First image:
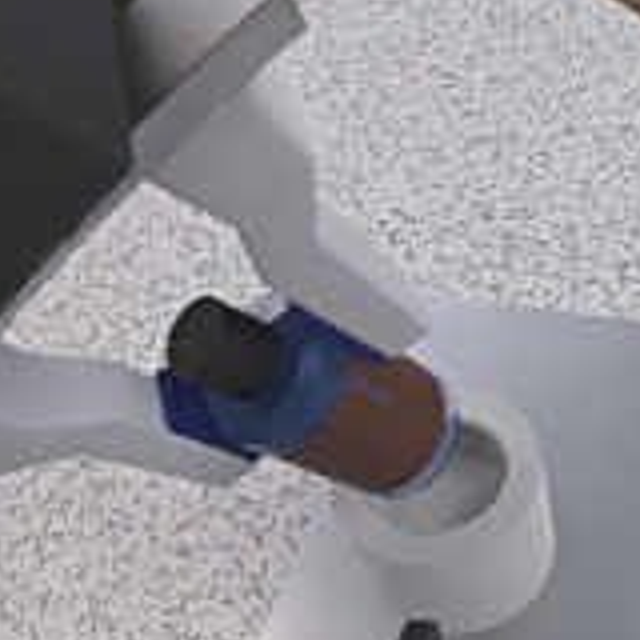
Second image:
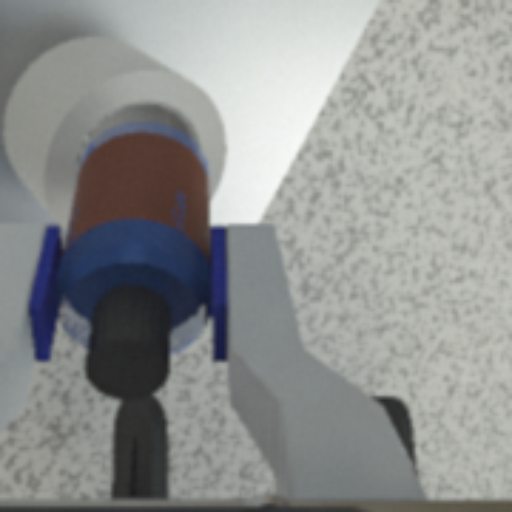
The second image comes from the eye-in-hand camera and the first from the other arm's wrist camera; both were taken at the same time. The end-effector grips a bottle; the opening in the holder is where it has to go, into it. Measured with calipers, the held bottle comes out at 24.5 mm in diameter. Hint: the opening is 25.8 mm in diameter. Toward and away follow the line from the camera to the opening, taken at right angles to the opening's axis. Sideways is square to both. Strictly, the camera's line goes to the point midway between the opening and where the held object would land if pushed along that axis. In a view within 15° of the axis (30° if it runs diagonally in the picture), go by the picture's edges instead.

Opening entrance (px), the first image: (434, 471)
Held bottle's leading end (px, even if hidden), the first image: (407, 435)
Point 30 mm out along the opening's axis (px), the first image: (400, 363)
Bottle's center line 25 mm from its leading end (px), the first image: (318, 393)
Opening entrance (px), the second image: (139, 165)
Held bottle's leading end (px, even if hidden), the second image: (145, 170)
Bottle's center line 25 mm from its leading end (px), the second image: (137, 251)
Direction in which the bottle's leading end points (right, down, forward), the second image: [0.00, -0.54, 0.84]
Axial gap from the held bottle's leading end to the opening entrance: 8.7 mm
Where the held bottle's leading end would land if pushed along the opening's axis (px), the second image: (127, 155)
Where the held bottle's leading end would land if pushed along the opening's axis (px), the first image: (417, 464)

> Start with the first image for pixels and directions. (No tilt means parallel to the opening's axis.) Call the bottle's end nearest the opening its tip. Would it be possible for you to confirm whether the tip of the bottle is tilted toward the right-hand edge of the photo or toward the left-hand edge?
It is tilted toward the right-hand edge.

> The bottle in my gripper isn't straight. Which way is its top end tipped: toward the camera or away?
Toward the camera.

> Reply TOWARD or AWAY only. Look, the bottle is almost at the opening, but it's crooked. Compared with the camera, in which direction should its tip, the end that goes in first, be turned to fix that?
TOWARD

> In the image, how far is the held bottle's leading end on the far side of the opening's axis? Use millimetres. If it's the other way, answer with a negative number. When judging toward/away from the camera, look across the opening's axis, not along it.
2.9

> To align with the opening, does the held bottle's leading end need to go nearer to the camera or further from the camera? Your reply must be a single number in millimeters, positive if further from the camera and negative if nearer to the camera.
-2.9
